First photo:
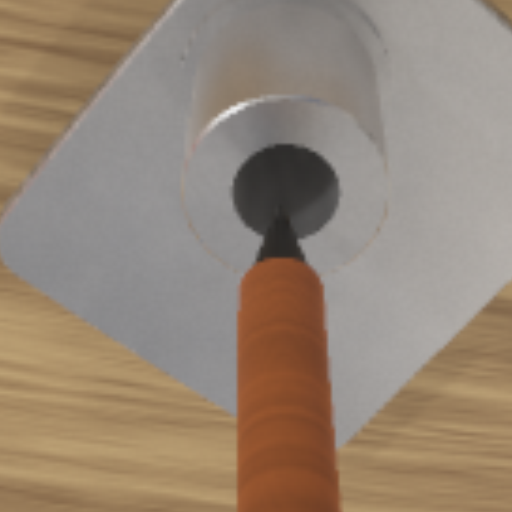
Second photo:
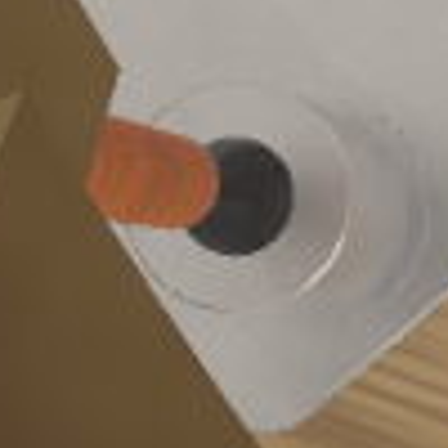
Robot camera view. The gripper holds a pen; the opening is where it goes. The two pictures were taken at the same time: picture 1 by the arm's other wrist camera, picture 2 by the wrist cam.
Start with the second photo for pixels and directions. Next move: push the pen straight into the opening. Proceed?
Yes. It's lined up and straight, so guide it straight in.
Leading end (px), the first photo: [280, 208]
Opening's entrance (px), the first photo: [285, 193]
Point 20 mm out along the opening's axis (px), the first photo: [287, 290]
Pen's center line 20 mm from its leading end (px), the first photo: [281, 309]
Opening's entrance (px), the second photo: [234, 196]
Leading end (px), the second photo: [231, 194]
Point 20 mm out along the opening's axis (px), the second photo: [166, 182]
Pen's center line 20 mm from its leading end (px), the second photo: [161, 179]
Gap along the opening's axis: 0.0031 m
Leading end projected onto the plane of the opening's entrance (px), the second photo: [240, 196]
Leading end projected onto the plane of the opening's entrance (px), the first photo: [280, 194]

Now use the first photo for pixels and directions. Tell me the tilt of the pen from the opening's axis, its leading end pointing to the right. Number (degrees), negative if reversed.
0
